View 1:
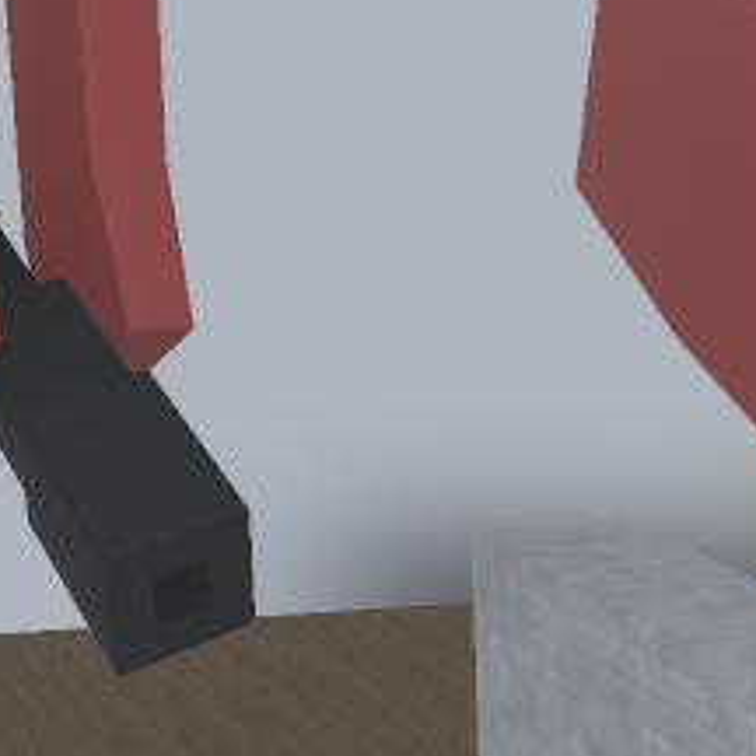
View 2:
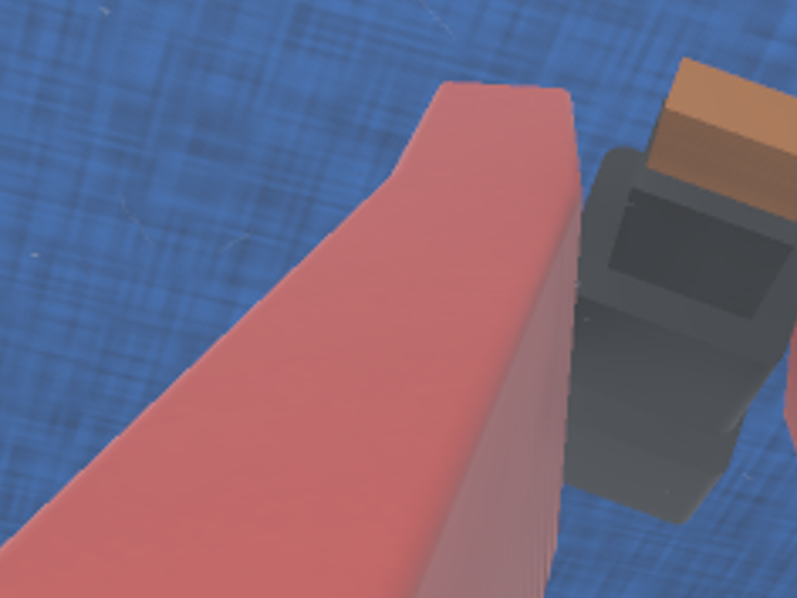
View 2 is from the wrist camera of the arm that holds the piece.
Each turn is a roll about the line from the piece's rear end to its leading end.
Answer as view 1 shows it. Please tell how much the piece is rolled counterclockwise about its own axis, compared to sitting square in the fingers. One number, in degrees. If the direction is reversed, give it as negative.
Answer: 18
